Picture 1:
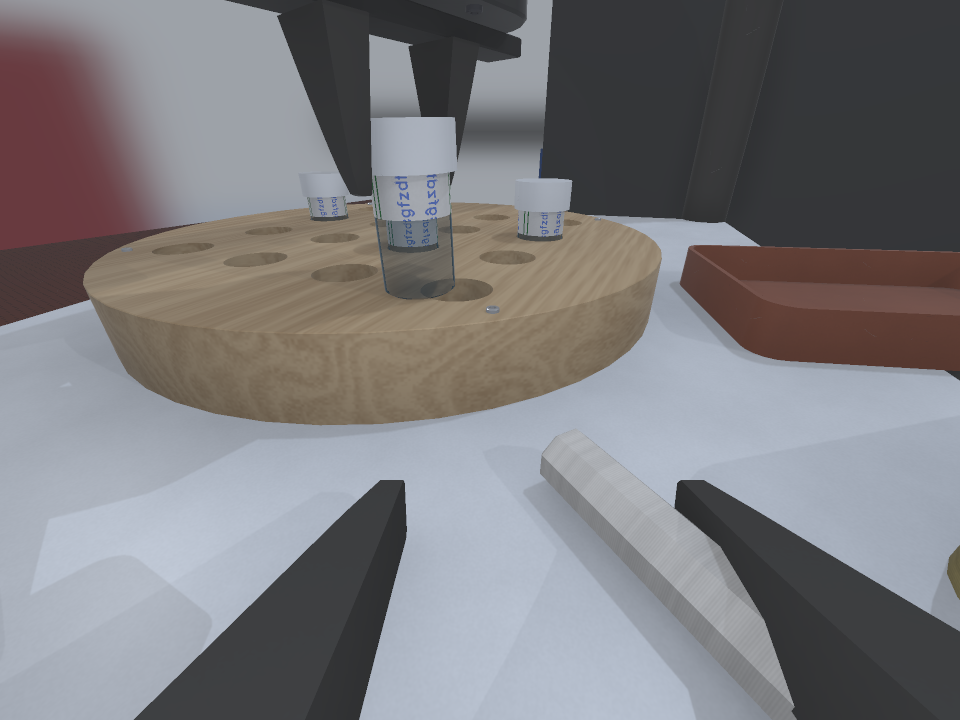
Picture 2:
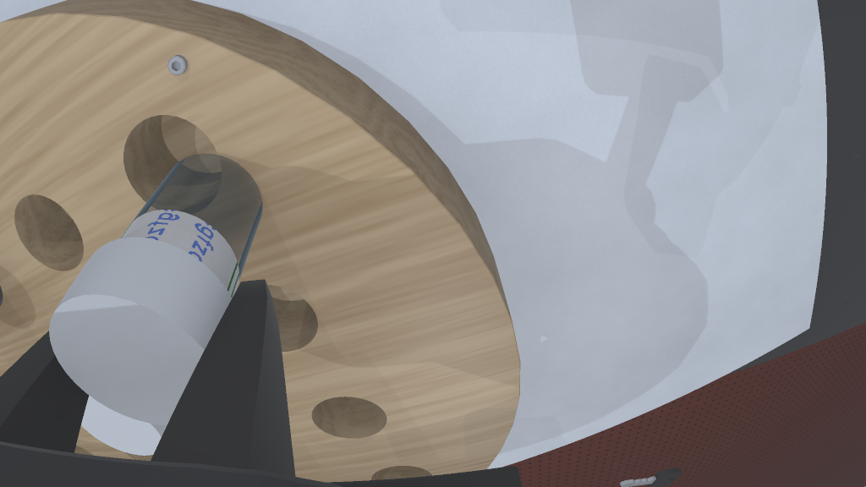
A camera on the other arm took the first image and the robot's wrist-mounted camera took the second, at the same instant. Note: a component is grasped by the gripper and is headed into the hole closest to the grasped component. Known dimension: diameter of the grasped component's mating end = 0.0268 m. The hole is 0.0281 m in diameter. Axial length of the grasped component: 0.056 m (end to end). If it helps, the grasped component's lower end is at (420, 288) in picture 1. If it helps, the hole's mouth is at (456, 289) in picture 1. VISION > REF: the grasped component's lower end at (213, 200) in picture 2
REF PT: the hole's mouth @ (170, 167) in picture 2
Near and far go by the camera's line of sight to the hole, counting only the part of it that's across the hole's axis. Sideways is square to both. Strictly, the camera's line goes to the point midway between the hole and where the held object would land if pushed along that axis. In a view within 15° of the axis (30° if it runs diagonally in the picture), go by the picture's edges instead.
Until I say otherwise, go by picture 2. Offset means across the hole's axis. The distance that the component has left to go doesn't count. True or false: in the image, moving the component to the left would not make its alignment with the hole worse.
True
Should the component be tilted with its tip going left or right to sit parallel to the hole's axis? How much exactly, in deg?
1° right
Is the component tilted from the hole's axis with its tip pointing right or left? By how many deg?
1° left
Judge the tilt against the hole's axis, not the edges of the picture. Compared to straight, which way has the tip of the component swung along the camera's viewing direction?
Away from the camera
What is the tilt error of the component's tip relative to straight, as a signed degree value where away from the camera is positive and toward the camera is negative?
+2°
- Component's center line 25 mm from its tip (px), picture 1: (413, 220)
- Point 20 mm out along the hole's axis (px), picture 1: (455, 236)
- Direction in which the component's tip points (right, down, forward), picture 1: [0.02, 0.86, 0.50]
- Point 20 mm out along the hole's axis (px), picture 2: (137, 208)
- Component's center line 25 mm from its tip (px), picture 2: (182, 258)
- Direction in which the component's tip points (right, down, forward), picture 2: [-0.11, -0.56, 0.82]
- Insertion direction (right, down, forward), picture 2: [-0.07, -0.57, 0.82]
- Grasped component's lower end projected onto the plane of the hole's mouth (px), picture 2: (213, 199)
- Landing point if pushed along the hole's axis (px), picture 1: (420, 289)
